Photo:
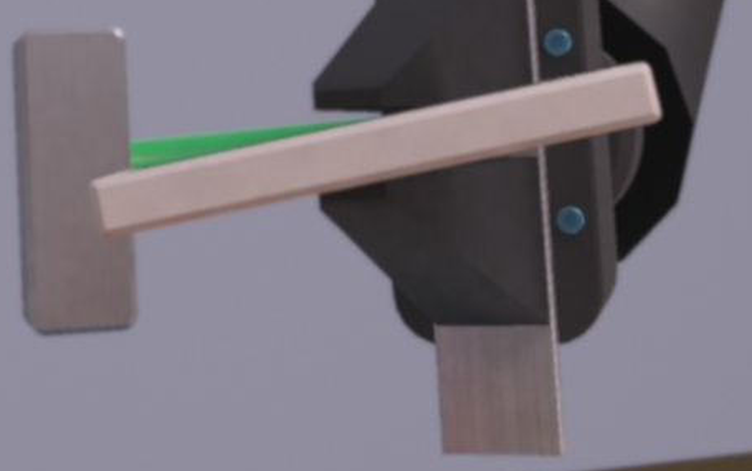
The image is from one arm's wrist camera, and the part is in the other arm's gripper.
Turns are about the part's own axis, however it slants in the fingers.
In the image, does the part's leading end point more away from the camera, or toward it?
Toward

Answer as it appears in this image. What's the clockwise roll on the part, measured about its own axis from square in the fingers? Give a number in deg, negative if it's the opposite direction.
-9

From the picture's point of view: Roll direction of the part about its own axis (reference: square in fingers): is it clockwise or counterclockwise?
Counterclockwise

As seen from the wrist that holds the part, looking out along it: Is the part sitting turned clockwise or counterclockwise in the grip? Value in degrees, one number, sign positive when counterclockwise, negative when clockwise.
-9

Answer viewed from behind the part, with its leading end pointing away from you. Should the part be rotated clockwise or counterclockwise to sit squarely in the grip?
Counterclockwise
